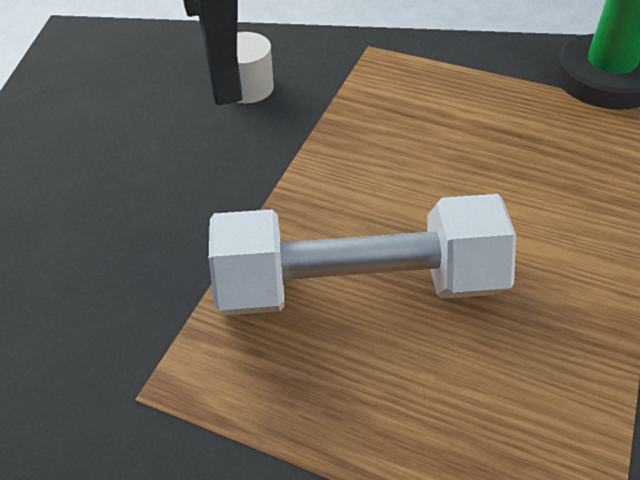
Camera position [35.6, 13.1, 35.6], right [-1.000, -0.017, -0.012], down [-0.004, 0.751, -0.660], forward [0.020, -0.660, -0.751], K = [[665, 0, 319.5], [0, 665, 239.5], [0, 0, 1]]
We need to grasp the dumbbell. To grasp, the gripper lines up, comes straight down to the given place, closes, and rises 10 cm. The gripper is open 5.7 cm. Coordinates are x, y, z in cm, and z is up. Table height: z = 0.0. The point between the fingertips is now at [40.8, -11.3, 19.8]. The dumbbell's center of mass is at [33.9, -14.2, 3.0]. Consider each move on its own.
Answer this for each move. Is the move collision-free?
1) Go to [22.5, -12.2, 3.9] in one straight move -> No
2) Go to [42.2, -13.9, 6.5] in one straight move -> Yes
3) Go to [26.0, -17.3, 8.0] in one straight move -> Yes
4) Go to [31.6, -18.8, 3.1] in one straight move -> No
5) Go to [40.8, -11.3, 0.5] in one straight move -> No
